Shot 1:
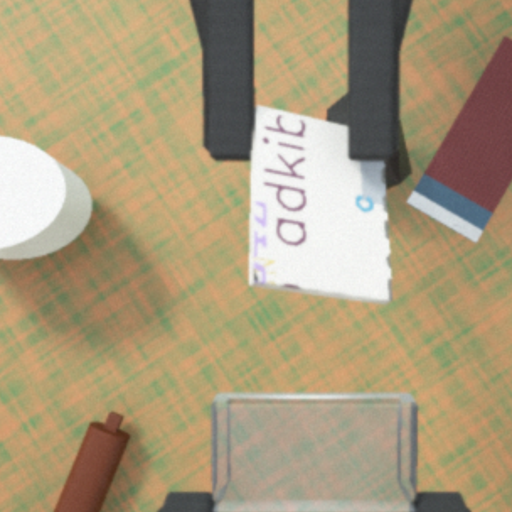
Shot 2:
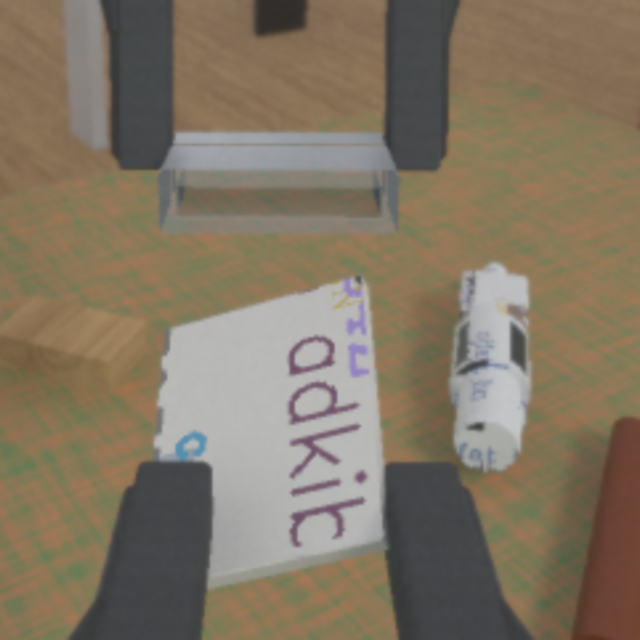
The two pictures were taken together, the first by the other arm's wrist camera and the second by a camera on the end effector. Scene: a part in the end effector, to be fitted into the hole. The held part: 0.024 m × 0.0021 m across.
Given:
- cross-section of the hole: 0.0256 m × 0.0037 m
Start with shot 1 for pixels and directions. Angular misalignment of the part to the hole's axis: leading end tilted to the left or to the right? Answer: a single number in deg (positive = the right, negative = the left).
1

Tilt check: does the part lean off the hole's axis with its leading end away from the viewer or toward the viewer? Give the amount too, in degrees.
Toward, 27°

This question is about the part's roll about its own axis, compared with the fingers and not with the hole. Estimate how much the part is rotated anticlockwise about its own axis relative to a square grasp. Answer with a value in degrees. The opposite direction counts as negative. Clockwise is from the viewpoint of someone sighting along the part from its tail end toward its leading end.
22

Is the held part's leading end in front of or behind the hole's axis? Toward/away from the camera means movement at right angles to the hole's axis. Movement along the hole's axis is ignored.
Behind

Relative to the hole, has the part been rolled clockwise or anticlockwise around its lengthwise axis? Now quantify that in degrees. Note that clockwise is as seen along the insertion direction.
Anticlockwise, 22°
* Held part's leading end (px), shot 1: (322, 293)
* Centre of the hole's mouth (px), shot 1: (314, 399)
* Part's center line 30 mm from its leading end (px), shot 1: (319, 132)
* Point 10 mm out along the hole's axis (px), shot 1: (314, 333)
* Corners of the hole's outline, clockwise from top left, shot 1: (229, 396), (398, 396), (401, 403), (227, 403)
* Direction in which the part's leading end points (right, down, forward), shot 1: [0.01, 0.93, -0.37]
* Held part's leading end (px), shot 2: (264, 307)
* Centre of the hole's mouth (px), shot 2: (278, 203)
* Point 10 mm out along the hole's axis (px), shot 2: (278, 227)
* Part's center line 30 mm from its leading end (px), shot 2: (263, 551)
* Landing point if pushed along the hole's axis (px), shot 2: (266, 263)
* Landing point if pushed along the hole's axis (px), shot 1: (322, 387)

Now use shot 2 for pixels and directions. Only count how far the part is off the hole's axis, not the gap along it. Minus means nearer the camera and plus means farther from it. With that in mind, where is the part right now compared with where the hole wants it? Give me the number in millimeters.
+8.0 mm

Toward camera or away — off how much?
8.0 mm away from the camera.
